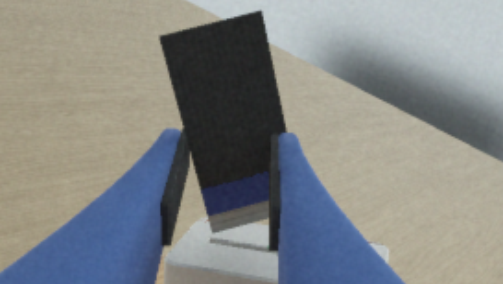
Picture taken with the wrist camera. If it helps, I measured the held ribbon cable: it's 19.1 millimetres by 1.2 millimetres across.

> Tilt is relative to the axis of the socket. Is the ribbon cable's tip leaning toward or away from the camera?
It's leaning away from the camera.
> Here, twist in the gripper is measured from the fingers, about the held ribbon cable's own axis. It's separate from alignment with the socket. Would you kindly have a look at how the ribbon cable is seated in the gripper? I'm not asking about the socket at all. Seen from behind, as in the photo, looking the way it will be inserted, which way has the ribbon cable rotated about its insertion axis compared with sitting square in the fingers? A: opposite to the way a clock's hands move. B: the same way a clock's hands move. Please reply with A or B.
A
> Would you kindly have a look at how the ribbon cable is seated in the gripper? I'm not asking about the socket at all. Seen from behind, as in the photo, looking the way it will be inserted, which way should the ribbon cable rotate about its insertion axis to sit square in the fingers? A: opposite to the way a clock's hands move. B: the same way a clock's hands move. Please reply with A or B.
B
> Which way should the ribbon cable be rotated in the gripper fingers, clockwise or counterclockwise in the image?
Clockwise
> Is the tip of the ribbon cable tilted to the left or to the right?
The tip is tilted to the right.
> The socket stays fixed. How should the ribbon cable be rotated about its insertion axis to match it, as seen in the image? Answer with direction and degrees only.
clockwise 22 degrees
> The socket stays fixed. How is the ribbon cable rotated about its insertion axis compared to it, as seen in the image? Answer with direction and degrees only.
counterclockwise 22 degrees
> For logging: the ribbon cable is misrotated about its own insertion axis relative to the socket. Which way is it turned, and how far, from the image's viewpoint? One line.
counterclockwise 22 degrees
